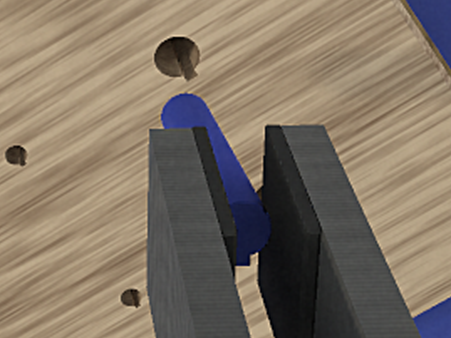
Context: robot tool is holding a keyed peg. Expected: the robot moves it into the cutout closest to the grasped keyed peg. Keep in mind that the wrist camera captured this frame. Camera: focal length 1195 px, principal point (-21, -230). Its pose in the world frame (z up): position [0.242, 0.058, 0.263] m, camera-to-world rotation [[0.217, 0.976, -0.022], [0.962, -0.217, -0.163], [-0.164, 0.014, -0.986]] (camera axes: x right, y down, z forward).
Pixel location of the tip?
(184, 115)
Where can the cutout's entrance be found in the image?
(177, 56)
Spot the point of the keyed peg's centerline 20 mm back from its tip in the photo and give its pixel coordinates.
(217, 180)
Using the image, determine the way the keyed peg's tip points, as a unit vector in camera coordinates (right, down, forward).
[-0.04, -0.13, 0.99]
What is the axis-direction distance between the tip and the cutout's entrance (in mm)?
15.3
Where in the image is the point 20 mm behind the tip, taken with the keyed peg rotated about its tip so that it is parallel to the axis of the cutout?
(215, 204)
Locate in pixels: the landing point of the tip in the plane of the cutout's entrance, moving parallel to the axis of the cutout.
(165, 60)
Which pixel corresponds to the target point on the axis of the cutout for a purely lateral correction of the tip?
(196, 112)
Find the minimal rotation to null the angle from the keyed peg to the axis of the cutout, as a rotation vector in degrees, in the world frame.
[3, 9, -2]
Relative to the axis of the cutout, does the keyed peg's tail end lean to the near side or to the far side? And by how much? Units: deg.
9° to the near side
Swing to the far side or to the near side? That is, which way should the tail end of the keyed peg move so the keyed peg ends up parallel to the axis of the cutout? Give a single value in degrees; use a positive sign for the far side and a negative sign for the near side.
9
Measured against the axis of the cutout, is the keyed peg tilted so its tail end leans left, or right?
right
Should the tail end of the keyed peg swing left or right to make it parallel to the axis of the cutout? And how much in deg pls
4° left
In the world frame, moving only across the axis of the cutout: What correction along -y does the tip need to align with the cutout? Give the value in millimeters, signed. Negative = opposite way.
-1.8
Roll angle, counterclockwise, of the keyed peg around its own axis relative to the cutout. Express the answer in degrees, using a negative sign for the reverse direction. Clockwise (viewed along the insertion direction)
-33
